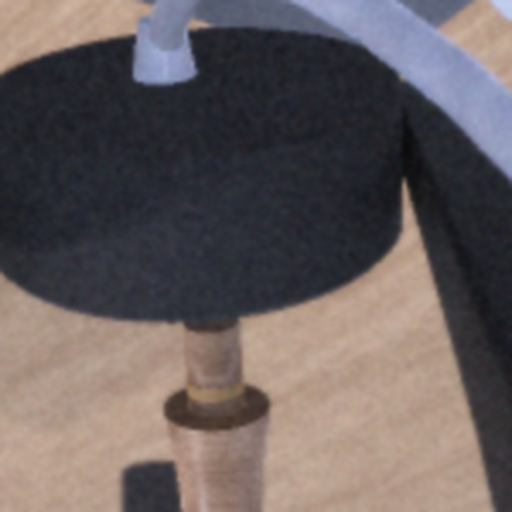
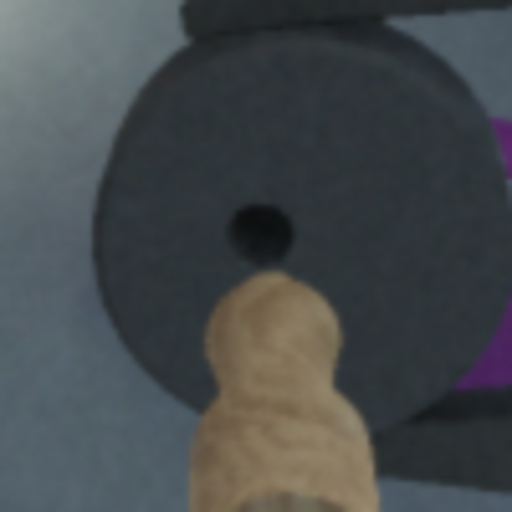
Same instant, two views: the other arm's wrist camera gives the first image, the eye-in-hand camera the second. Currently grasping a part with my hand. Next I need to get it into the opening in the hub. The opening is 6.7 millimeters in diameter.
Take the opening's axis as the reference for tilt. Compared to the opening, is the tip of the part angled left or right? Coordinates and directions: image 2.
Left.

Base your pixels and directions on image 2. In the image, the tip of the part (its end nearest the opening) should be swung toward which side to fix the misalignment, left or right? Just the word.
right

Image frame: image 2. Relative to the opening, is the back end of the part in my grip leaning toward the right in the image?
Yes

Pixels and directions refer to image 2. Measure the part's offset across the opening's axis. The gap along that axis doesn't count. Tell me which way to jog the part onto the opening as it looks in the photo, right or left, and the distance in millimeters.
Left, 1.6 millimeters

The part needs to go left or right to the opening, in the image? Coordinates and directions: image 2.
Left

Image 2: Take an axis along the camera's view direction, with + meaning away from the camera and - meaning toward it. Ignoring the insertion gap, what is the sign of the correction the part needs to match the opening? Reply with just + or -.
-
